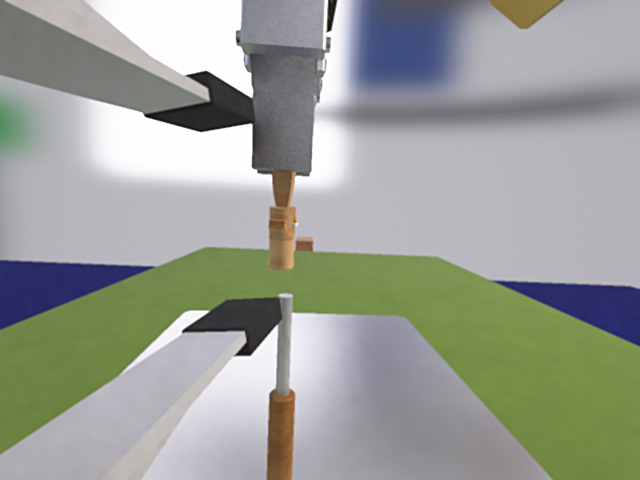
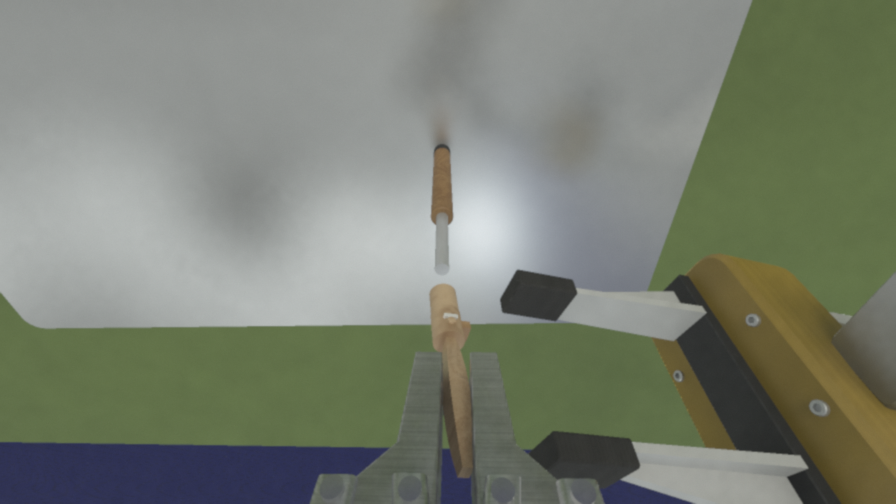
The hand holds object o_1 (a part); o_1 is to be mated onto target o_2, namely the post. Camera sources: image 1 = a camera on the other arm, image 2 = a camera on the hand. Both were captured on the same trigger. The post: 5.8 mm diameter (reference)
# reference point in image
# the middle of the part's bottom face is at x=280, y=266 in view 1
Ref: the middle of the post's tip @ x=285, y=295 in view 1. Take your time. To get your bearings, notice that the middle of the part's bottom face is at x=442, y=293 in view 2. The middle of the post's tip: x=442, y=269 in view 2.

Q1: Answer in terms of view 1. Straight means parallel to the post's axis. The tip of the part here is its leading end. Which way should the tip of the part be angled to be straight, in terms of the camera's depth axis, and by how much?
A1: Toward the camera, 5°
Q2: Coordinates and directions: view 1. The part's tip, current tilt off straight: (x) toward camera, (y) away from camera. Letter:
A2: y
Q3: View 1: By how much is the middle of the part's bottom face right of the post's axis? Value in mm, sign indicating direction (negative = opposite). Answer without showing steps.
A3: -2
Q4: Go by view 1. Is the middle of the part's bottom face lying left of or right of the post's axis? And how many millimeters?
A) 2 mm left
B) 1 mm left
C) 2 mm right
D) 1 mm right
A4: A
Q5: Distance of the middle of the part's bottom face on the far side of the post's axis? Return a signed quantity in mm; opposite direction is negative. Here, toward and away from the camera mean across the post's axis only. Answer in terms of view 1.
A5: 0
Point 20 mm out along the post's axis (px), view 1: x=287, y=246
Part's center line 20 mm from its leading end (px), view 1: x=282, y=217
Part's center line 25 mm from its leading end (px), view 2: x=449, y=344
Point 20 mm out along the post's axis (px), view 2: x=442, y=303
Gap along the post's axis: 12 mm
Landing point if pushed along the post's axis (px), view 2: x=442, y=274
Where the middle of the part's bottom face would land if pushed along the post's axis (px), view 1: x=280, y=295
